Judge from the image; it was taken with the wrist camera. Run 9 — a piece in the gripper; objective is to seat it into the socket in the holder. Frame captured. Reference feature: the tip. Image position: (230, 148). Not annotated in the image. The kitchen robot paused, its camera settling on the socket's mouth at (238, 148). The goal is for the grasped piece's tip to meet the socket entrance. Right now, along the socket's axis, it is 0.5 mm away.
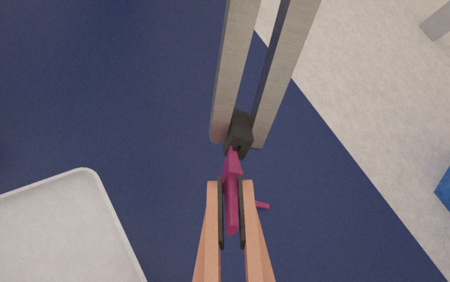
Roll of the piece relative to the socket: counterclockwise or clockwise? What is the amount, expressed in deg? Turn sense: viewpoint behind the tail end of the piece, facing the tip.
Hard to tell from this view: probably between 15° clockwise and 21° counterclockwise. A closer look or another angle would help.
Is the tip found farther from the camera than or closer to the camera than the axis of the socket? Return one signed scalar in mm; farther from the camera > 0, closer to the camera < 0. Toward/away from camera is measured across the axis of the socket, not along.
-0.7
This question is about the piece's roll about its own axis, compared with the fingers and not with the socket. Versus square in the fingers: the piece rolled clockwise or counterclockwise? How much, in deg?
Can't tell exactly from this view: somewhere between 43° clockwise and 7° clockwise. A closer look or another angle would help.
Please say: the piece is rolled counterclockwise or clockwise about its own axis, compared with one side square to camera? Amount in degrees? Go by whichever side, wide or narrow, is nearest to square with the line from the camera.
Unclear from this view: somewhere between 49° clockwise and 13° clockwise. A closer look or another angle would help.
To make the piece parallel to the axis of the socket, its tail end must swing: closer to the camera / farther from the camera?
farther
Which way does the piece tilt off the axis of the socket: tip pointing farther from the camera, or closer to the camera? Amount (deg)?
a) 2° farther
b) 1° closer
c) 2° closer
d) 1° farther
a
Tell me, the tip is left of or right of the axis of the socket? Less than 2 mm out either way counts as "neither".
left
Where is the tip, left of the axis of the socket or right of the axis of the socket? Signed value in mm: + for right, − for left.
-3.6
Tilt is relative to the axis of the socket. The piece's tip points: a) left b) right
b
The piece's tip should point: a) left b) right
a
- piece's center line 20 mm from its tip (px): (230, 181)
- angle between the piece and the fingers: 25°
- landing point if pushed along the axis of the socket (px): (230, 148)
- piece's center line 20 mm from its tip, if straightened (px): (232, 182)
